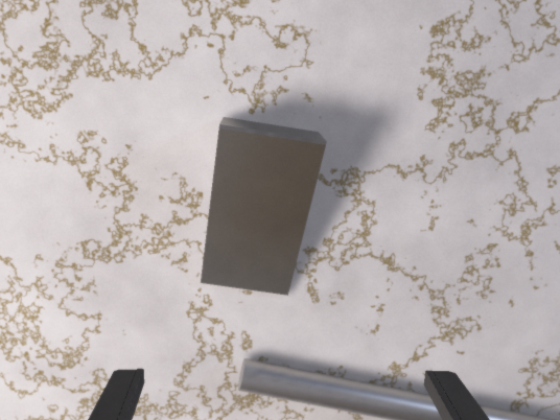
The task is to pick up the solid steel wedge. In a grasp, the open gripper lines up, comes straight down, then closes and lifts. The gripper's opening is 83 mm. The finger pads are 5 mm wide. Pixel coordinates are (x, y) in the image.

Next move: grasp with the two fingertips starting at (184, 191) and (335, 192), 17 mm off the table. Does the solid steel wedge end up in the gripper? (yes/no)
yes
